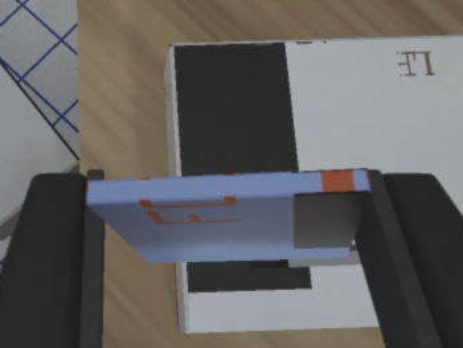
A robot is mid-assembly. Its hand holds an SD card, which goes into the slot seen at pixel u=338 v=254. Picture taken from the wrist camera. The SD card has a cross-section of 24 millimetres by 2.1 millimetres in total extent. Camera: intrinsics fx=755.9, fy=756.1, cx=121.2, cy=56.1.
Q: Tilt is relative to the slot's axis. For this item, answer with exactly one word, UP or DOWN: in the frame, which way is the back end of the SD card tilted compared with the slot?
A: UP
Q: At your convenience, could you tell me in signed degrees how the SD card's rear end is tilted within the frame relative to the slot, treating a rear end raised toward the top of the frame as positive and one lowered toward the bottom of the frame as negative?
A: +5°
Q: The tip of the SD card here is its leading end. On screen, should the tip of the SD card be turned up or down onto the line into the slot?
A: up
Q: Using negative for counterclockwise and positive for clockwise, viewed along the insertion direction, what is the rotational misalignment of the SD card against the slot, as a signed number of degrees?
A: +2°
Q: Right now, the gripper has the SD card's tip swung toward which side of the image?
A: Right
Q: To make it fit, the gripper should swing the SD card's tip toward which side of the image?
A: Left
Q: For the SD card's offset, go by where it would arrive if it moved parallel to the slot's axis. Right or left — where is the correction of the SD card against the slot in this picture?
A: Right
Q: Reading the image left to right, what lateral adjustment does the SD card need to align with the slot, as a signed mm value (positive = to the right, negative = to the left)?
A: +14.5 mm
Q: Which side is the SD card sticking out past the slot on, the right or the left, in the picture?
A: left
